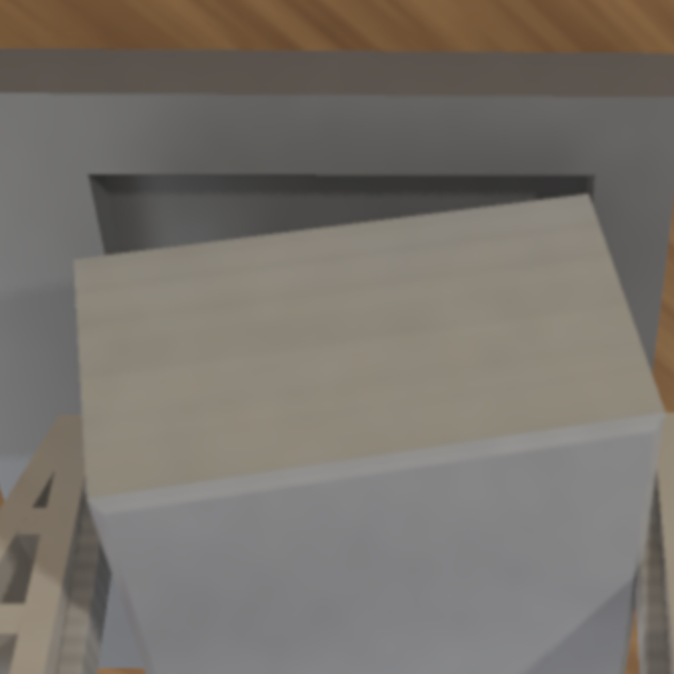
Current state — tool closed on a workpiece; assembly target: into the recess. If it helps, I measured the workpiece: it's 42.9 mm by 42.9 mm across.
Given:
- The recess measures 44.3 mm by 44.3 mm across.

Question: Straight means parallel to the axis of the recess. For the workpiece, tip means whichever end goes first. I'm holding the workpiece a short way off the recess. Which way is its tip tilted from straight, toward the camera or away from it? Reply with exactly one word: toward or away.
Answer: toward
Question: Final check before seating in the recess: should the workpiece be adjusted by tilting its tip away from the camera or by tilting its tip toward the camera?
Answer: It should be adjusted by tilting its tip 5° away from the camera.
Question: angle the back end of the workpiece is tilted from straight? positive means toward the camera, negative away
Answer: -5°
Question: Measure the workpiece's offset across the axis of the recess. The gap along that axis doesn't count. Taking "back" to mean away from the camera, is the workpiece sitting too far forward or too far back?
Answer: too far forward
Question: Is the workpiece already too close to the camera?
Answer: Yes
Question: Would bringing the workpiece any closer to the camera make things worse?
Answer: Yes
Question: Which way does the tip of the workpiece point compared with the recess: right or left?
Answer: Left
